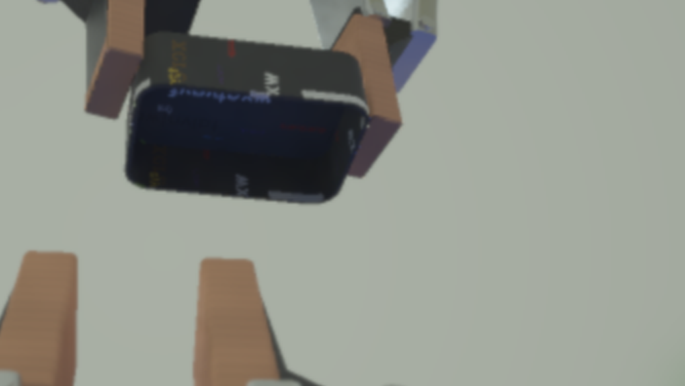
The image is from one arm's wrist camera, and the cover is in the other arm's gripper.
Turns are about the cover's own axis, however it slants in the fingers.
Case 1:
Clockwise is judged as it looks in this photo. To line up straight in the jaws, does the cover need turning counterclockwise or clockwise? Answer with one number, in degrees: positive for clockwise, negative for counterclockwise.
11
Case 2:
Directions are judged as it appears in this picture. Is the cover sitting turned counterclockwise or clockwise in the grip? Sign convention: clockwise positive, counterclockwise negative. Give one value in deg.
-11
